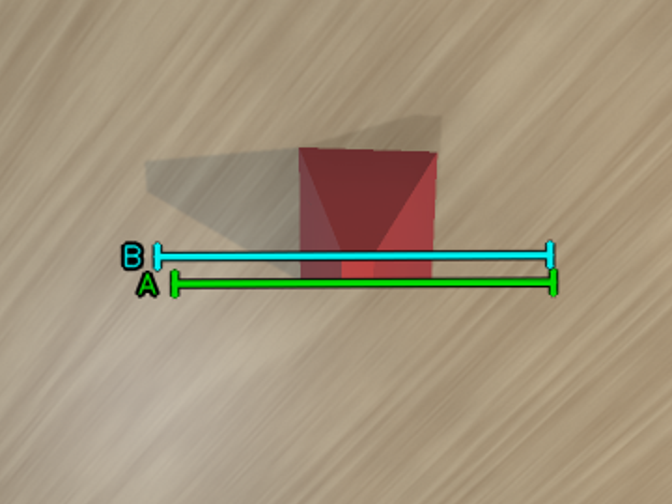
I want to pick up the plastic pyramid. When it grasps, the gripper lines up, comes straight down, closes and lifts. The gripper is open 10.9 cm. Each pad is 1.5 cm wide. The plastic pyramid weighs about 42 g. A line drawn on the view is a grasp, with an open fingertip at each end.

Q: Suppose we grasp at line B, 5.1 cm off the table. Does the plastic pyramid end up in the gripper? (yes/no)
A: yes
